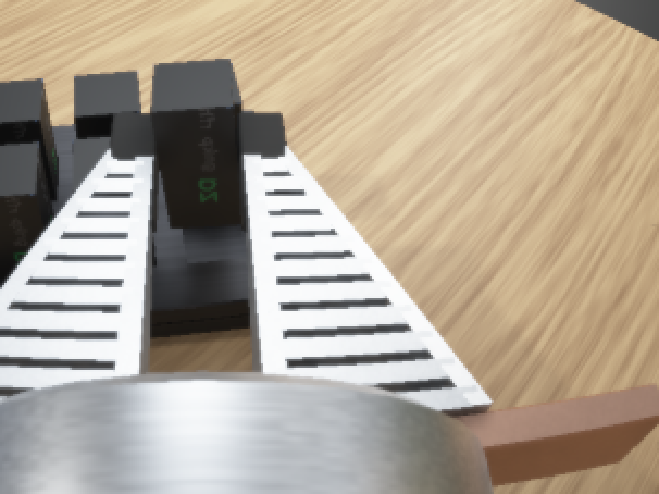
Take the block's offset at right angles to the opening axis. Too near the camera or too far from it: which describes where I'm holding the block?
Too near the camera.
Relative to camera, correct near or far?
Far
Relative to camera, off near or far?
Near
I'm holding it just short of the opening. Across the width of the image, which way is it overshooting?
To the left.
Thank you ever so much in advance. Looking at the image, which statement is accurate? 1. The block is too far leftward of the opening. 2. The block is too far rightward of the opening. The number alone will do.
1
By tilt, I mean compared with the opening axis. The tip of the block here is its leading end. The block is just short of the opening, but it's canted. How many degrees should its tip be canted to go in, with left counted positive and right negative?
+5°
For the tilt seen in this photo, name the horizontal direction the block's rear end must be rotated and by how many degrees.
Right, 5°
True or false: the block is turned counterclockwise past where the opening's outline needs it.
False
